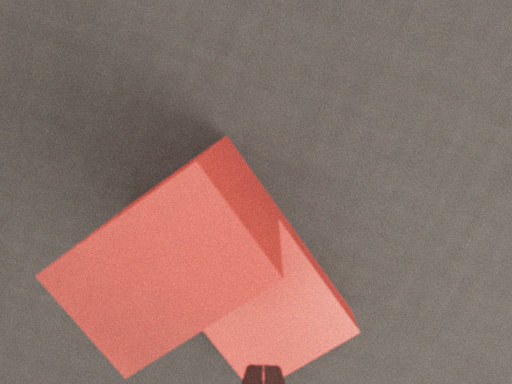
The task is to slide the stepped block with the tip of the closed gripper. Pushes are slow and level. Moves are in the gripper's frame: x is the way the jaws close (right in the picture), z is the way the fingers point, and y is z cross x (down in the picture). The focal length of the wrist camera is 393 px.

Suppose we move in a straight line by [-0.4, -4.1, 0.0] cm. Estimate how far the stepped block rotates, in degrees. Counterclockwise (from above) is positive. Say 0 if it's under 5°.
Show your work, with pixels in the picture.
The push goes from [263, 370] to [253, 243].
In the picture, it goes mostly up.
The center of mass is at [212, 255]. Projected to the push's height, it's at [204, 276].
The push's line passes right of the center of mass.
Pushing up, right of the center of mass, turns it counterclockwise.
Answer: 15

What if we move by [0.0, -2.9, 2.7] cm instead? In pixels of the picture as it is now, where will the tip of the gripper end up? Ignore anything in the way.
[266, 247]
